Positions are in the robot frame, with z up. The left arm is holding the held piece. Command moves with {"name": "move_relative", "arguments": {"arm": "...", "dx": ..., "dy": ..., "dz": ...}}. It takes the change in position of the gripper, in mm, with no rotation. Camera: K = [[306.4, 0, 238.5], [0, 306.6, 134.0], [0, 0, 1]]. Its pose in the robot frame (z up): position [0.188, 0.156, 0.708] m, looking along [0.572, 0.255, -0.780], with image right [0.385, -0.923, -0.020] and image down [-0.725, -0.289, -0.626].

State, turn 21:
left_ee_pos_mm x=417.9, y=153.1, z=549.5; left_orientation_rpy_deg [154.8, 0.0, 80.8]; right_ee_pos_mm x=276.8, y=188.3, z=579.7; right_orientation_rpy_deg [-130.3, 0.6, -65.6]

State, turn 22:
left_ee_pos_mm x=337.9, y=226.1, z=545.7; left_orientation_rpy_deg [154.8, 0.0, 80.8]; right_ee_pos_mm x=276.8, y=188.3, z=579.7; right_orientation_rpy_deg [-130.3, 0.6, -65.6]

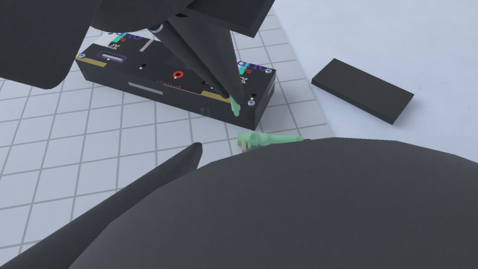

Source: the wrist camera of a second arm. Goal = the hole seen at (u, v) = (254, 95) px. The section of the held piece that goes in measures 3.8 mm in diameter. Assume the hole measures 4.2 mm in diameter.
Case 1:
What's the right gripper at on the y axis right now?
188.3 mm
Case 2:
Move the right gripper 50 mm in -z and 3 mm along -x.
{"name": "move_relative", "arguments": {"arm": "right", "dx": -3.0, "dy": 0.0, "dz": -50.0}}
